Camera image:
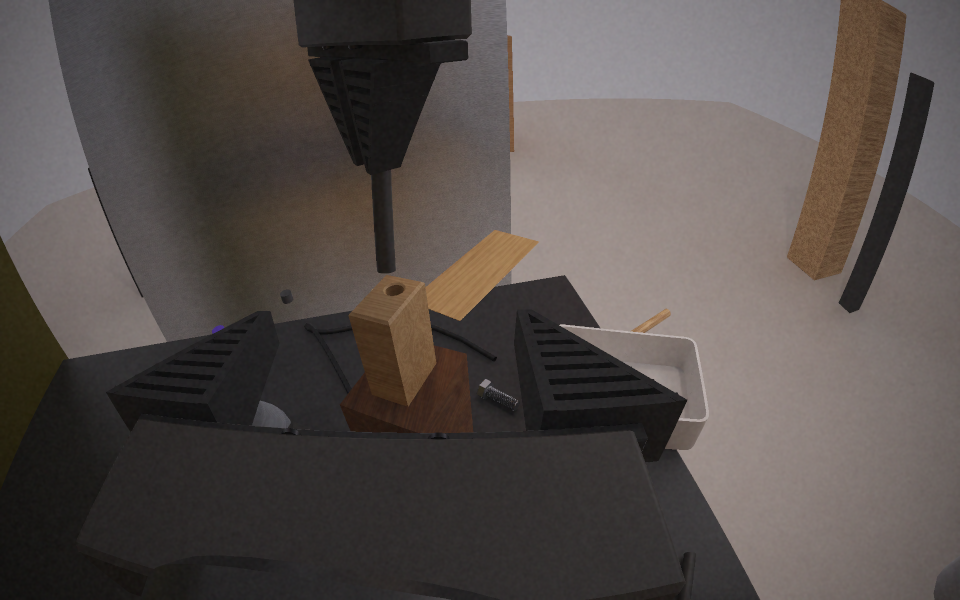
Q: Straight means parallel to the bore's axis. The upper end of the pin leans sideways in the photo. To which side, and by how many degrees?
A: Right, 6°
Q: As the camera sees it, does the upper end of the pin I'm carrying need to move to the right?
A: No
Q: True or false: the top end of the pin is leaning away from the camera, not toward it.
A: True
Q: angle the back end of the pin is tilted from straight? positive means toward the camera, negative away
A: -12°
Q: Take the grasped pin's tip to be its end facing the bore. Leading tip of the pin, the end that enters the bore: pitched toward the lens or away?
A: Toward the lens
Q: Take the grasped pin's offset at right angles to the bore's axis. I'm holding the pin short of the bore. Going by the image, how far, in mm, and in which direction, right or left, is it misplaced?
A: 2.0 mm, left
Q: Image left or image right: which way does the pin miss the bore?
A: Image left
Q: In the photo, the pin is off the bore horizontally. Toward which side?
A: The left side
